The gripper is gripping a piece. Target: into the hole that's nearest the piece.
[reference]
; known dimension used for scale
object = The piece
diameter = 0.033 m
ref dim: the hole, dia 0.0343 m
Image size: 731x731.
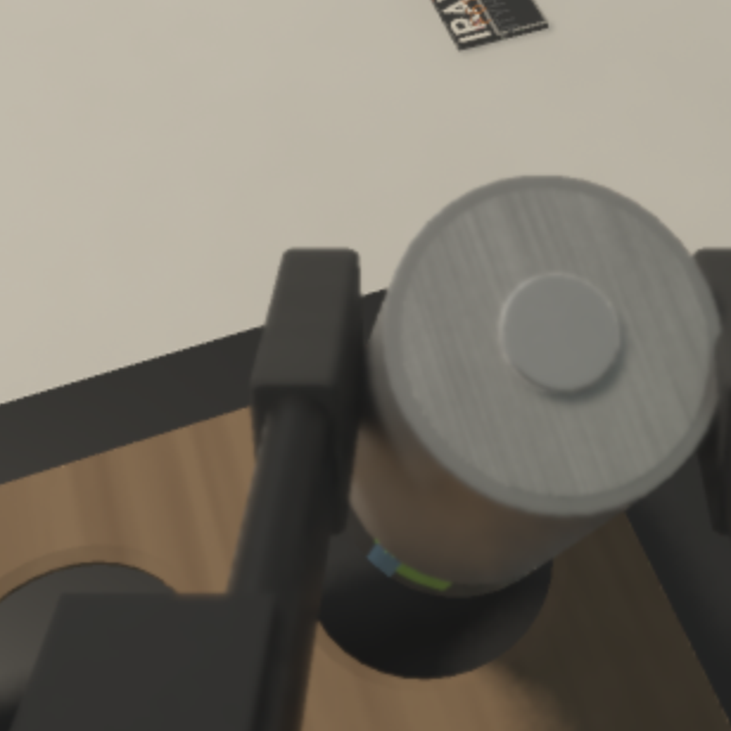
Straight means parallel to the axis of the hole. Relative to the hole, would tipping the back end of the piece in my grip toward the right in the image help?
No
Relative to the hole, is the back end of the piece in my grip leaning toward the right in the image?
Yes
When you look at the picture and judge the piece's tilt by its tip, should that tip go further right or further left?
The tip should go further right.
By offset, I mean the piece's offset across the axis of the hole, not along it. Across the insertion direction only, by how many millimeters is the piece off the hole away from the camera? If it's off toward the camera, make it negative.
+3.4 mm
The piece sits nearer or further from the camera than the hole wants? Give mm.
Further, 3.4 mm.
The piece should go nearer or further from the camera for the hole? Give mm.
Nearer, 3.4 mm.
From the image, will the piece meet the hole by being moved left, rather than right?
Yes
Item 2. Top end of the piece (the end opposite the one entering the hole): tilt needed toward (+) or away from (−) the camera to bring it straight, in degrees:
-22°
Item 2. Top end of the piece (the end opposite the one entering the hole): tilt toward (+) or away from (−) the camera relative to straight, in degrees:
22°
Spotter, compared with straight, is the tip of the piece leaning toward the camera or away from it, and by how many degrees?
Away from the camera, 22°
